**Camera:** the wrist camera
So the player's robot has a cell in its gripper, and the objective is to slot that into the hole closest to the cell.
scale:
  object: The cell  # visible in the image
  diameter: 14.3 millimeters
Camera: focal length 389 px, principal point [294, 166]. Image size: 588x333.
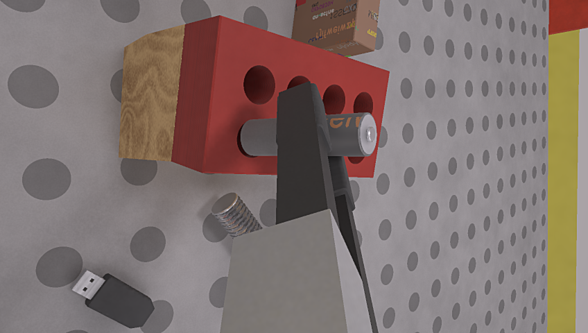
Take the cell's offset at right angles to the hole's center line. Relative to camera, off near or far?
Near
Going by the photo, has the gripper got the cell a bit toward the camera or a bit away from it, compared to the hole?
A bit toward the camera, 2.0 mm.
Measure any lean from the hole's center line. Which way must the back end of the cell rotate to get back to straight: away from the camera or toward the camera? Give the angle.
Toward the camera, 14°
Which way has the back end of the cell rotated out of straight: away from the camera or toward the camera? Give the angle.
Away from the camera, 14°
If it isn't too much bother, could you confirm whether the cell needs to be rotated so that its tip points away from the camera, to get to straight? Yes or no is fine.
Yes
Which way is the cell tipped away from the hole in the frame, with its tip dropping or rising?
dropping
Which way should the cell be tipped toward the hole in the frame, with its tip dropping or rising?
rising
